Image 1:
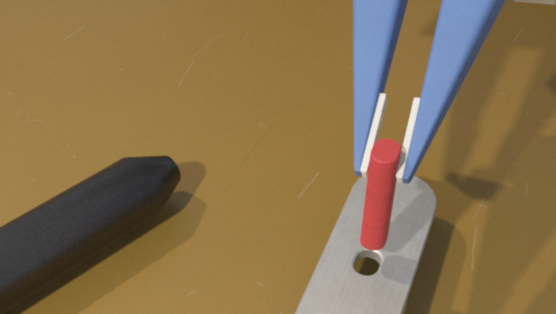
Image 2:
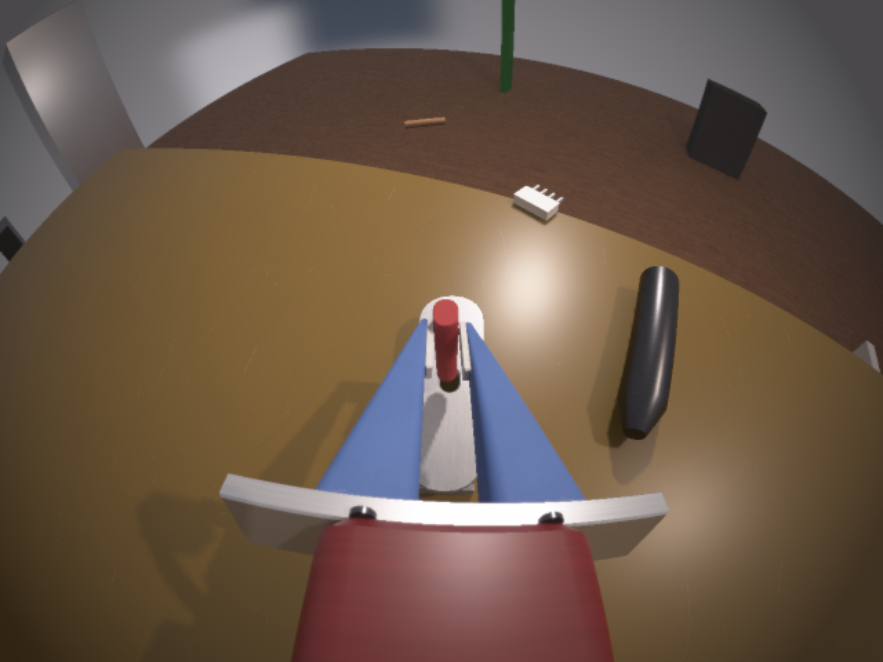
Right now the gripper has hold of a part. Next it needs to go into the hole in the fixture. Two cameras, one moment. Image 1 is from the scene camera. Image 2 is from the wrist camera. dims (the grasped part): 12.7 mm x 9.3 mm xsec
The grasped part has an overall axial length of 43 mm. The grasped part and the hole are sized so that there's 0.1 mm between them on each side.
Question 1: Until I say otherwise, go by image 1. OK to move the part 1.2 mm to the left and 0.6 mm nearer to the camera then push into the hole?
Yes. It's already straight, so go ahead.
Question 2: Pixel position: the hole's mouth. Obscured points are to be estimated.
[367, 261]
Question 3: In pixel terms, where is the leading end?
[373, 238]
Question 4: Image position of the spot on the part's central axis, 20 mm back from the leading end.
[379, 199]
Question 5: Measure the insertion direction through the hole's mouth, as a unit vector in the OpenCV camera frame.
[-0.01, 0.76, 0.66]
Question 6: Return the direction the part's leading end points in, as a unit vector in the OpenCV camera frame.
[-0.01, 0.75, 0.67]
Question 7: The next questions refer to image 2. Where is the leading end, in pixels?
[447, 369]
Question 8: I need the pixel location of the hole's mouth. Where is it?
[449, 379]
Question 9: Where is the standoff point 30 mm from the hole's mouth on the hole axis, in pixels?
[449, 347]
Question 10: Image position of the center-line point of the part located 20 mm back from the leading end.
[446, 346]
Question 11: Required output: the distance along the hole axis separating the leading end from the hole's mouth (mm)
11.8
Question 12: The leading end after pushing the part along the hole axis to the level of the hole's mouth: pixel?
[447, 380]
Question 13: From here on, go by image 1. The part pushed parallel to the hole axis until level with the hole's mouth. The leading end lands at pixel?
[370, 260]
